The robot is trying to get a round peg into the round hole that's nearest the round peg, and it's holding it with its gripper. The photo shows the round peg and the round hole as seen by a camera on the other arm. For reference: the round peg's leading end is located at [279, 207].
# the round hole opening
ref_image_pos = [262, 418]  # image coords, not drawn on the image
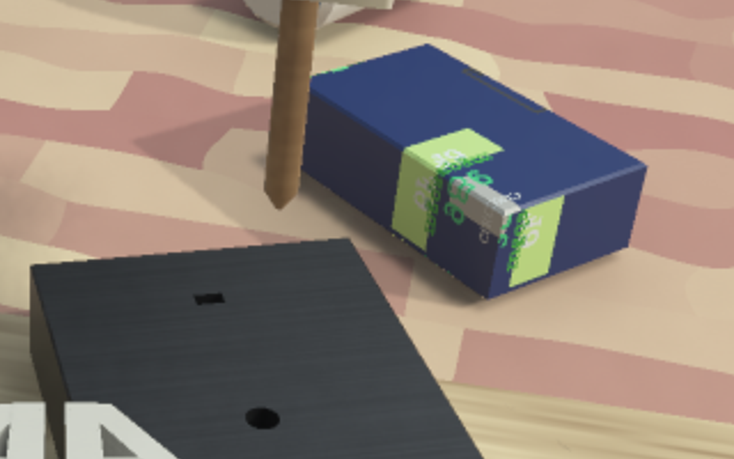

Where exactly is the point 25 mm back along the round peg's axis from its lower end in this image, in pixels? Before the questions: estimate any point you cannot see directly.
[298, 19]
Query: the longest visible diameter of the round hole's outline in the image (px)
35 px
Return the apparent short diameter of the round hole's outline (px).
22 px
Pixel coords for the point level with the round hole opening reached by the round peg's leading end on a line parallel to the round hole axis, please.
[257, 417]
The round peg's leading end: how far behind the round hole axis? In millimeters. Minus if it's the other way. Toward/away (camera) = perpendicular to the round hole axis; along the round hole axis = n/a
0
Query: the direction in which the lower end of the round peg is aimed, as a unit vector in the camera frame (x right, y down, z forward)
[-0.01, 0.84, 0.54]
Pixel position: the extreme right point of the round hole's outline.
[280, 420]
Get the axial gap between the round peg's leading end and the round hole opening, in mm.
33 mm
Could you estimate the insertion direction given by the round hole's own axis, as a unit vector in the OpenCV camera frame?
[-0.01, 0.84, 0.54]
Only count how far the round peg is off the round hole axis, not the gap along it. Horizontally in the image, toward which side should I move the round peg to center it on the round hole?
The right.
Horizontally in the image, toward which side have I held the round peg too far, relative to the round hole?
The left.
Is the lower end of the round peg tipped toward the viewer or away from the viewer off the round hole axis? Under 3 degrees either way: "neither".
neither
